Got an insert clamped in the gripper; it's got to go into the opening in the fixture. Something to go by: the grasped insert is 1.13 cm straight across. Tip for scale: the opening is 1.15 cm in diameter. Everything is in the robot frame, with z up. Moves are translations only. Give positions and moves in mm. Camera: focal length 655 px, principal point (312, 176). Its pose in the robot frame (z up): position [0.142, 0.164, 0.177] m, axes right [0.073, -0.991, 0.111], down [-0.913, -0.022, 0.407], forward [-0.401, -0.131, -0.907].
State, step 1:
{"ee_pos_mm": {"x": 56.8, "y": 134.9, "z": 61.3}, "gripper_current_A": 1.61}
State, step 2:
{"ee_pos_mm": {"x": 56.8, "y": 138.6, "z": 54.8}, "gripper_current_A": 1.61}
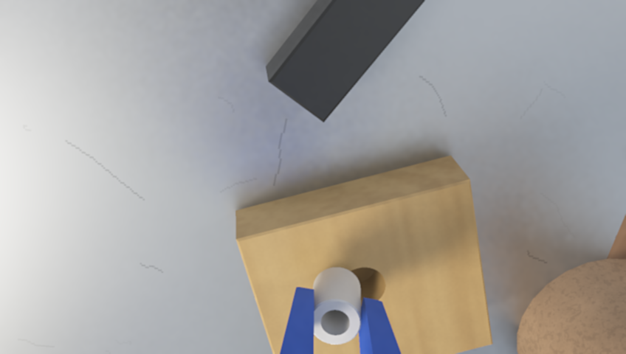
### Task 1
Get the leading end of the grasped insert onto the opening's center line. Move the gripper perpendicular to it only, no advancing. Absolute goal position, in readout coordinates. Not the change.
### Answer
{"x": 56.2, "y": 132.1, "z": 54.8}
